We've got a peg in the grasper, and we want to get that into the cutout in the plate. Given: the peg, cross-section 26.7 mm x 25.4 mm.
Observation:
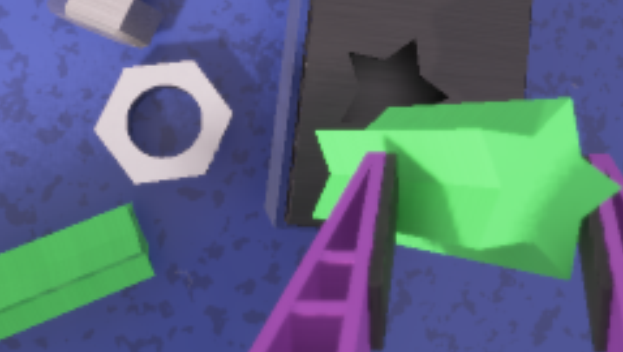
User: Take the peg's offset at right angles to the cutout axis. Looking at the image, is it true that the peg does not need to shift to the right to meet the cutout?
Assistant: No

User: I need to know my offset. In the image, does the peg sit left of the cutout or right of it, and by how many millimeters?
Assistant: Left of it, 12.0 mm

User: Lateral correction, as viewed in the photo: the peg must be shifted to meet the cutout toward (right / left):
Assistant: Right

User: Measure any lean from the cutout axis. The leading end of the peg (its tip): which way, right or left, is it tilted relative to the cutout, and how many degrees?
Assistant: Left, 17.2°

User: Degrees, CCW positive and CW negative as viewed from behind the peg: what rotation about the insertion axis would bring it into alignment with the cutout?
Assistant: -4.3°

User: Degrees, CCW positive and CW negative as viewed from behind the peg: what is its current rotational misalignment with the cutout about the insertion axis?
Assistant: 4.3°

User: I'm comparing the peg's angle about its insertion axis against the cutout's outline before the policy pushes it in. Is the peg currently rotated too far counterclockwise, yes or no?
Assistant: Yes.

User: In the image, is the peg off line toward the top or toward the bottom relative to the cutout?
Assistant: Toward the bottom

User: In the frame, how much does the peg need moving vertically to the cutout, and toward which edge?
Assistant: 19.7 mm, toward the top edge
